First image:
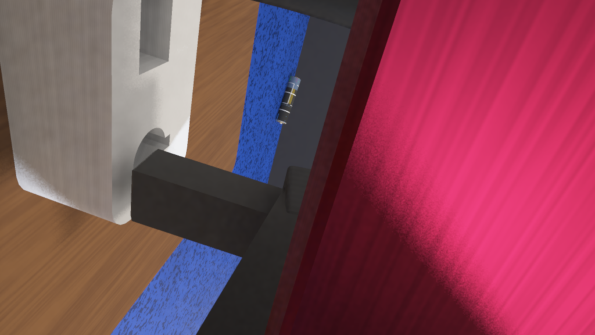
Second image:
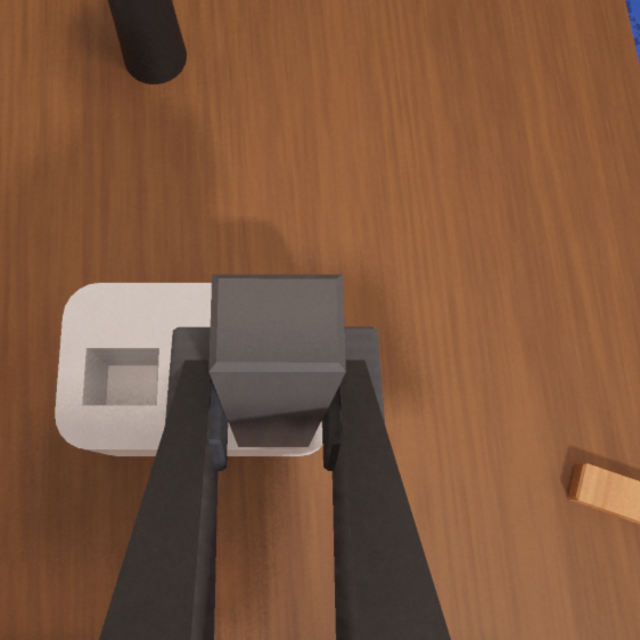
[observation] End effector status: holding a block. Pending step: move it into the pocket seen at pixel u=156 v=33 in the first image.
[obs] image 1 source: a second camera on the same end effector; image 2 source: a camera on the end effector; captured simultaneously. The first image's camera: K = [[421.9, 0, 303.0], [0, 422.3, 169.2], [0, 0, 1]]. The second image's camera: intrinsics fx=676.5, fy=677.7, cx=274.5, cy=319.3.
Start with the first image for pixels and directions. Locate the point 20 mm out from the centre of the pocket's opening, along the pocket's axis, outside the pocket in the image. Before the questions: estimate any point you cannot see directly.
x=237, y=58
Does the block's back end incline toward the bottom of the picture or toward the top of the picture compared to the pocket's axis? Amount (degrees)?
1 degree up
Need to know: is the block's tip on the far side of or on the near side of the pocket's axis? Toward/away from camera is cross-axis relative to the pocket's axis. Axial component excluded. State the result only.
far side
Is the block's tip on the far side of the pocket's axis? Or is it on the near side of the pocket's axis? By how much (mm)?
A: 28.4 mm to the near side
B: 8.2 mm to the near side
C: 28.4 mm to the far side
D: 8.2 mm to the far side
D
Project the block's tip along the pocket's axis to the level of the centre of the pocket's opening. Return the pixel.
x=126, y=178
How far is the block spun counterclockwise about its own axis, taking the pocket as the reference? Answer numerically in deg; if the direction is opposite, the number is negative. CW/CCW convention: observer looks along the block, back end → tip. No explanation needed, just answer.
0
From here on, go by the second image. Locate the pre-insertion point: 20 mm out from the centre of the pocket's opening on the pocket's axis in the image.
x=99, y=359
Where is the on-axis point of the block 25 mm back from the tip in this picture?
x=274, y=400
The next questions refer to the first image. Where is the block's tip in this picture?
x=141, y=183
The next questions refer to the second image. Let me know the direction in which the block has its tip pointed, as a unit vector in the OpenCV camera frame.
[-0.01, 0.29, 0.96]
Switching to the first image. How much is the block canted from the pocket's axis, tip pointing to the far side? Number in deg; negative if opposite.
-2
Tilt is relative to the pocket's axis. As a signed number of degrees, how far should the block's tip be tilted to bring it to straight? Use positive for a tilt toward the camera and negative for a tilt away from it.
-2°
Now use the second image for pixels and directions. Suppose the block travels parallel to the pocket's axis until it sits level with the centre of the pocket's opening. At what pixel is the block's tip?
x=273, y=422
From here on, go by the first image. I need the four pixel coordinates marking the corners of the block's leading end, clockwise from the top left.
x=131, y=170, x=153, y=152, x=150, y=194, x=130, y=215
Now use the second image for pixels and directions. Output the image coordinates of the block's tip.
x=273, y=420
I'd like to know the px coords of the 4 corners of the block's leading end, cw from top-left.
x=242, y=398, x=303, y=398, x=304, y=443, x=242, y=443
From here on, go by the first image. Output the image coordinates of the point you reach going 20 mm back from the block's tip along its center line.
x=217, y=208
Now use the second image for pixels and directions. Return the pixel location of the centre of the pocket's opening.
x=121, y=376
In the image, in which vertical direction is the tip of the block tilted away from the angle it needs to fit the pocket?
Down
